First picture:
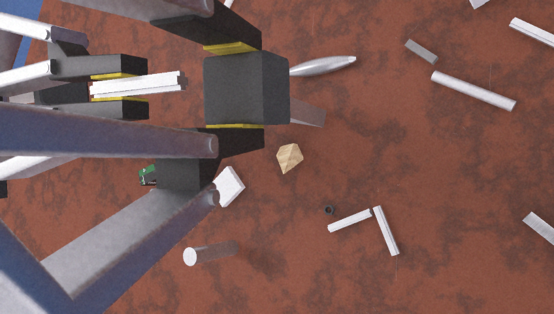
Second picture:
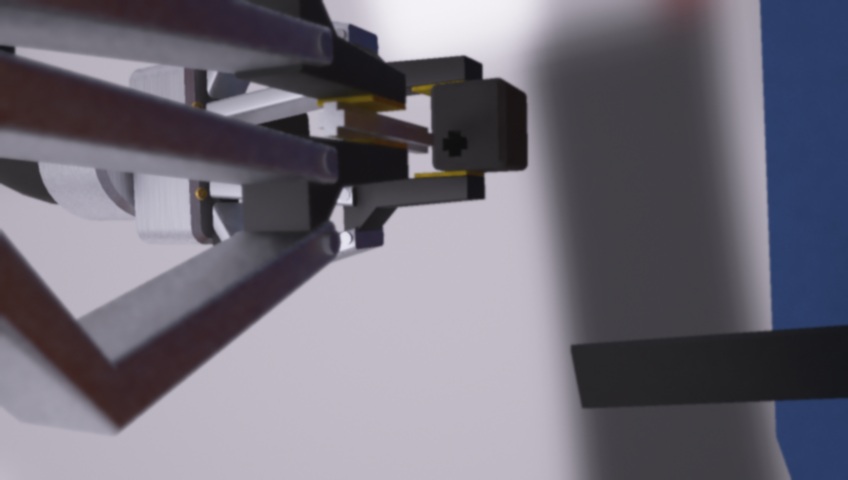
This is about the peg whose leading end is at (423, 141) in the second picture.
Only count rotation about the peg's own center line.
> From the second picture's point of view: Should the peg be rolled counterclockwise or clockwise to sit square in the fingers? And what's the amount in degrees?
0.6° counterclockwise
